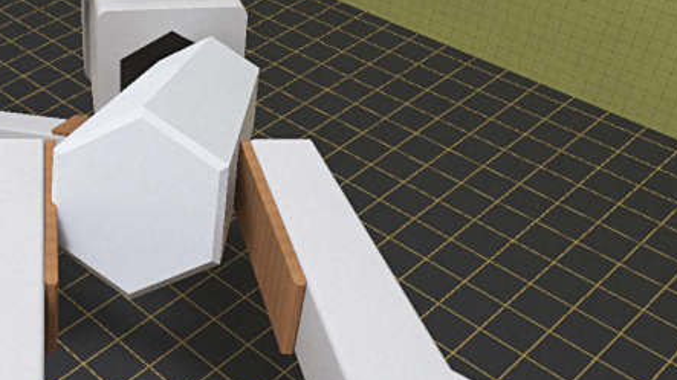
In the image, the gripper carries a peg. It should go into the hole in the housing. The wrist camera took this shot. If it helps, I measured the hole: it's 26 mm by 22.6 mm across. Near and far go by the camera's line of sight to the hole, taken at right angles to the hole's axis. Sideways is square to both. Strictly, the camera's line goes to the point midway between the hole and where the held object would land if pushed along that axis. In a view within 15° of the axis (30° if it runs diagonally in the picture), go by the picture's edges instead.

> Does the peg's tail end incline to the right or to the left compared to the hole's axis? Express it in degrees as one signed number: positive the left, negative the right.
+9

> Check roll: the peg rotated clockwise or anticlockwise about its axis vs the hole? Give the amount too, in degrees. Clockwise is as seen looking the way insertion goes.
clockwise, 2 degrees

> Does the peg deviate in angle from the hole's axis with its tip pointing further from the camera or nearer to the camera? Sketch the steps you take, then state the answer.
Tip at [206, 92]
50 mm back along its center line: [179, 136]
If it were straight, that would be at [250, 213]
The difference has a component of 84.1 px nearer to the camera
At about 4.95 px/mm, that's 84.1 / 4.95 = 17.0 mm
Its tail end leans asin(17.0 / 50) = 20° that way, so its tip points further from the camera
Answer: further
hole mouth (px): [169, 84]
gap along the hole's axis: 5.0 mm
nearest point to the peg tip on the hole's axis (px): [172, 94]
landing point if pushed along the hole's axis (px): [203, 83]
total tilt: 22 degrees
